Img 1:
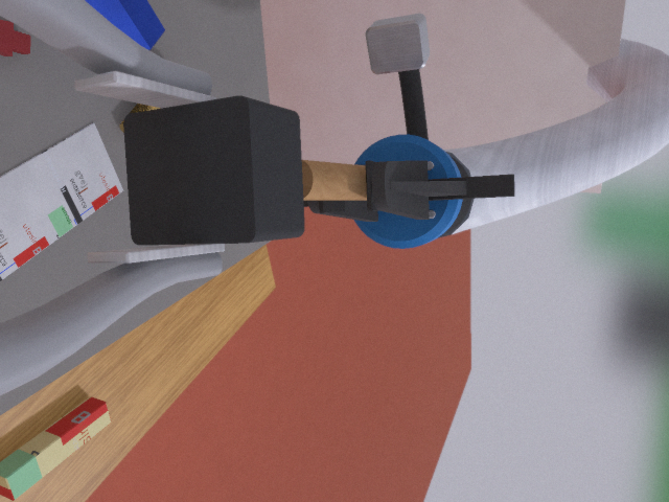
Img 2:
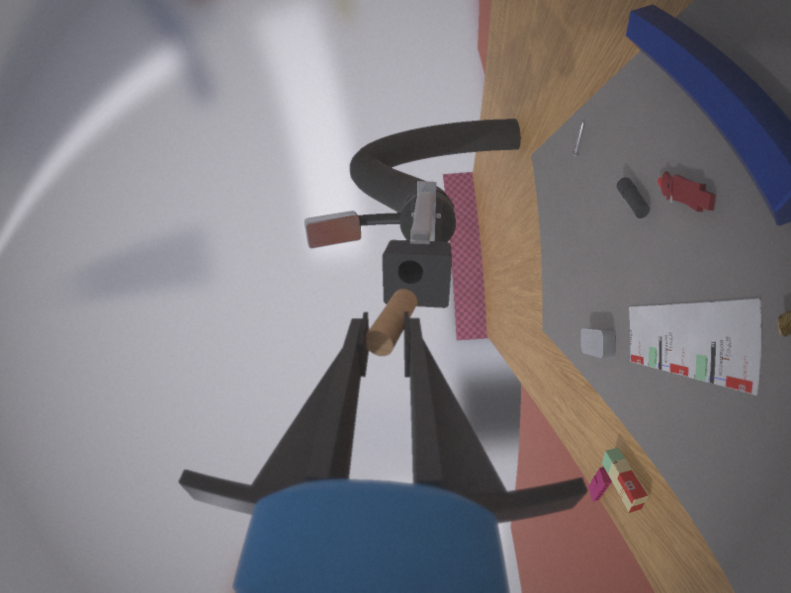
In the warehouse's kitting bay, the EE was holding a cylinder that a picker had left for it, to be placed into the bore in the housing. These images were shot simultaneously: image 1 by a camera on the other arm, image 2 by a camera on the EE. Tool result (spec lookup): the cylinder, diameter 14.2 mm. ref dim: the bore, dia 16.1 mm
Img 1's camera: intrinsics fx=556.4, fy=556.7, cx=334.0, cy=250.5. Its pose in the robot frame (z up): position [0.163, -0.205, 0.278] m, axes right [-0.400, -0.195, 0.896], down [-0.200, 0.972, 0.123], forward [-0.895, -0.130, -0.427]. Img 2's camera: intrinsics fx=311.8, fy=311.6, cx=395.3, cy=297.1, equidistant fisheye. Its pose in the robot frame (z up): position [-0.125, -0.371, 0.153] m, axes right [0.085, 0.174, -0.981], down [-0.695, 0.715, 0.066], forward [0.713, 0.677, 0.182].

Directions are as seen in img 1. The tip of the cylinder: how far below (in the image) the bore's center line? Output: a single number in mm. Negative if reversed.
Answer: +5
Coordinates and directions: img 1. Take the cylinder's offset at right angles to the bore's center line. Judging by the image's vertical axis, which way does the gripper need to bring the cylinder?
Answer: Up
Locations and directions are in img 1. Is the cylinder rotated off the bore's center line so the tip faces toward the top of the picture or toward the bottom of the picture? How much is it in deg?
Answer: 1 deg down
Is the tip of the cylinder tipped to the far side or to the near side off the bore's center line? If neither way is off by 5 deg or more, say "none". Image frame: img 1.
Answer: Far side
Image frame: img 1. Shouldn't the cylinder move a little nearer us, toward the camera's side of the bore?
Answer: No
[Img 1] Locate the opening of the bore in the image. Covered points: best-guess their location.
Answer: (251, 158)
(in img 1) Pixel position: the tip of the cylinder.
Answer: (297, 179)
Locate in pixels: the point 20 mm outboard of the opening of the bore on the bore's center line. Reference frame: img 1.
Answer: (285, 162)
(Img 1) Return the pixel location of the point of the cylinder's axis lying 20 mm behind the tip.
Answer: (331, 181)
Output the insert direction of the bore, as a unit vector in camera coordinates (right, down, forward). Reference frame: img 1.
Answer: [-0.45, 0.08, -0.89]
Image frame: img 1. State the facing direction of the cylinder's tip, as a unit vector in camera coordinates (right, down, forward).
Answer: [-0.60, 0.07, -0.80]
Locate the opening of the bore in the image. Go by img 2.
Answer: (410, 272)
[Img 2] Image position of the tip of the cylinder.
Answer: (405, 300)
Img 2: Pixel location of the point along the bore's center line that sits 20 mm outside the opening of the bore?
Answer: (407, 286)
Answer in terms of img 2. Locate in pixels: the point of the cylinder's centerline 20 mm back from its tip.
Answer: (393, 318)
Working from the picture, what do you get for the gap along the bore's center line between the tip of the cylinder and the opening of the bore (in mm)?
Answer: 27
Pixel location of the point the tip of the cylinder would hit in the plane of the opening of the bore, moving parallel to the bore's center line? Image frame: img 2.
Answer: (409, 280)
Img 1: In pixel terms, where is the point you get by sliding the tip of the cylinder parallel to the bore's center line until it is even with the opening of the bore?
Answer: (253, 176)
